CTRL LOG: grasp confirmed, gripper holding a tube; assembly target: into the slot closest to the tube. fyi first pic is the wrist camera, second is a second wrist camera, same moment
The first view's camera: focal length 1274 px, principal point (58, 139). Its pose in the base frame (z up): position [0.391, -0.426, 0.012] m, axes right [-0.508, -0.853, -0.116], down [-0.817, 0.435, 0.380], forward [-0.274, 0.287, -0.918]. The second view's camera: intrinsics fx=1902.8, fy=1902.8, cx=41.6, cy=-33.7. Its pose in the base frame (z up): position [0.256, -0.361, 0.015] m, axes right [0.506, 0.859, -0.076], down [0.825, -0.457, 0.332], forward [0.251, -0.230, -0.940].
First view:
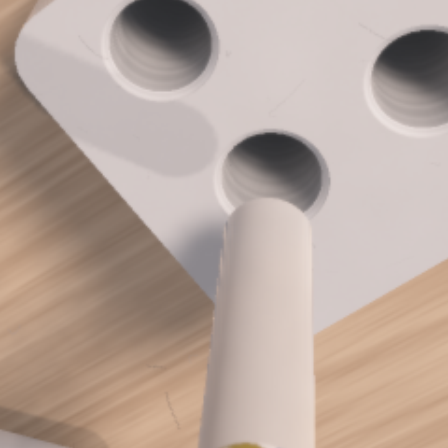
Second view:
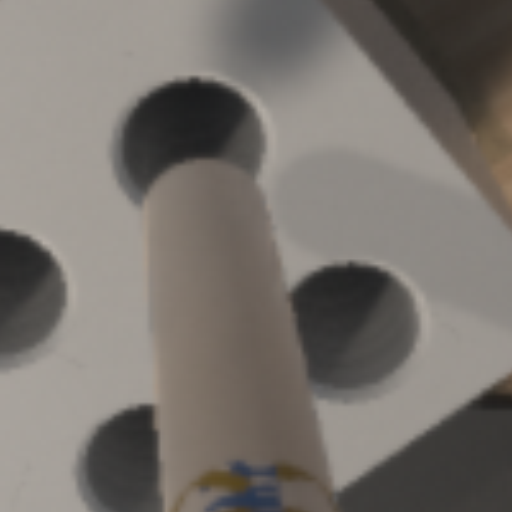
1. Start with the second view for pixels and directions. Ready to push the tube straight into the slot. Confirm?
Yes. It's lined up and straight, so push it straight in.
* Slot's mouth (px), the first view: (271, 181)
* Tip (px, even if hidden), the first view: (268, 233)
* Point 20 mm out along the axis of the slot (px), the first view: (267, 253)
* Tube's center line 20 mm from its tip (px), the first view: (263, 318)
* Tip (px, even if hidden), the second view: (204, 213)
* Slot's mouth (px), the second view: (193, 149)
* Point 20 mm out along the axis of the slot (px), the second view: (206, 239)
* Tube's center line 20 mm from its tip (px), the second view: (220, 319)
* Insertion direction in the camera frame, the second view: [0.02, -0.29, 0.96]
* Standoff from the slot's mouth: 14.8 mm
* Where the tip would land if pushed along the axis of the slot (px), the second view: (194, 149)
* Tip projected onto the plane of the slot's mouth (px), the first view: (270, 181)
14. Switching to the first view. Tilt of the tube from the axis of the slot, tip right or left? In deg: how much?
0°
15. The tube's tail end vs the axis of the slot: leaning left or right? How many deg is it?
0°
